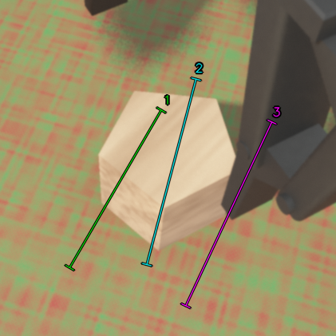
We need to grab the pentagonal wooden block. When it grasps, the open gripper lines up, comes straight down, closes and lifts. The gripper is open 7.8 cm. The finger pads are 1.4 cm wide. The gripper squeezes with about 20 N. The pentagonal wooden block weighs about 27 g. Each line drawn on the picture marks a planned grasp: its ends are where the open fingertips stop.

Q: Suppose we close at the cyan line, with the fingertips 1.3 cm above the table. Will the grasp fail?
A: No.
